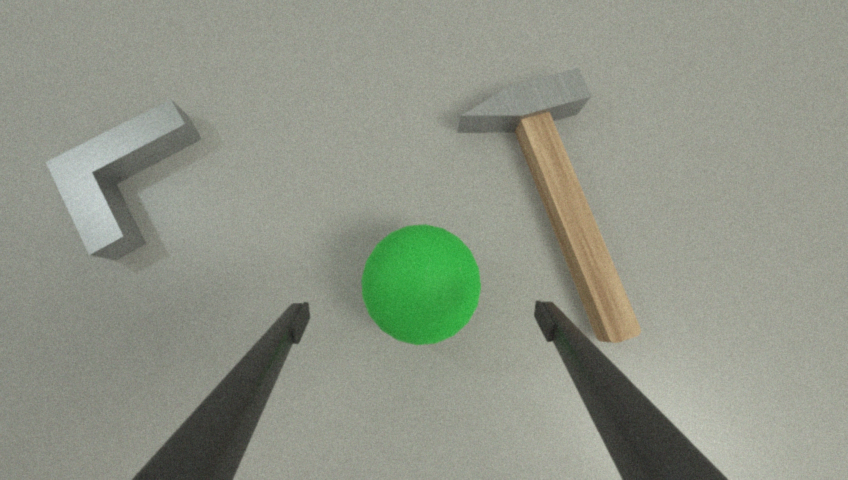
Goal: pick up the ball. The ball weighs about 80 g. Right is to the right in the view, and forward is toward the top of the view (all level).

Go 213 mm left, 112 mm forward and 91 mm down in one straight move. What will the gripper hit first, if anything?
The L-shaped steel block
